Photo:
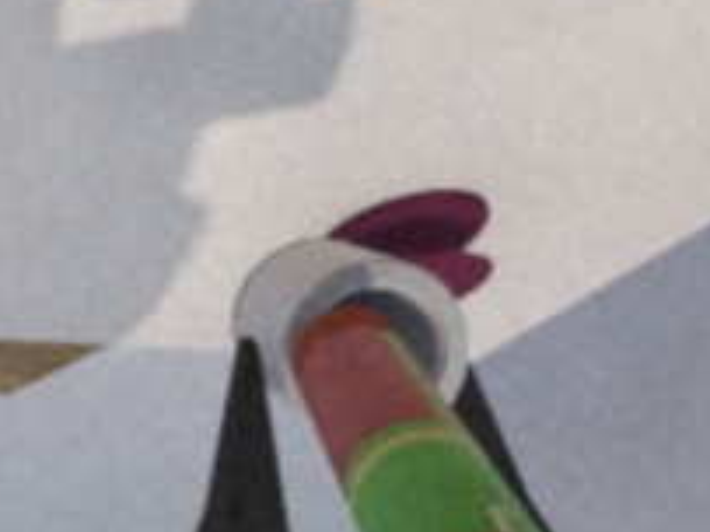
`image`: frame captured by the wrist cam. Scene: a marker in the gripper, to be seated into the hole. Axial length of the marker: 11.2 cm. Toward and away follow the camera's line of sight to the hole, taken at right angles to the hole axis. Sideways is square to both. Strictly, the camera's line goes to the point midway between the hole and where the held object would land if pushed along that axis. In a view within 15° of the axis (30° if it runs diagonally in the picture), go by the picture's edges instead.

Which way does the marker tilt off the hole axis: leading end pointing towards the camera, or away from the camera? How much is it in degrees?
Away, 1 degree
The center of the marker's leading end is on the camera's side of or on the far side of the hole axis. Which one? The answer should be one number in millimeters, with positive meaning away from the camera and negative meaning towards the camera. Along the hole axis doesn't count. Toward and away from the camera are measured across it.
-5.4
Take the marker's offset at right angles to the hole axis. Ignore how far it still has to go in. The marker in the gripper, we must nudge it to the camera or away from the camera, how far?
Away from the camera, 5.4 mm.
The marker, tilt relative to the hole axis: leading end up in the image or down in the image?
Up
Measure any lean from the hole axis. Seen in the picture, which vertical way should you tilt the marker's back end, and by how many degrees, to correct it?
Up, 10°
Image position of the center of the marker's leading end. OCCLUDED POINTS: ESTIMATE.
(345, 357)
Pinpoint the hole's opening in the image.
(375, 354)
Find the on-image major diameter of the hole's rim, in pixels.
134 px
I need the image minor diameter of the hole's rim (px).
124 px
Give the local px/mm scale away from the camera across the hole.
5.9
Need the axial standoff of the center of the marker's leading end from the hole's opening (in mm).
3.8 mm
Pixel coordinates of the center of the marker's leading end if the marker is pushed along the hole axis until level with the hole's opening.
(338, 352)
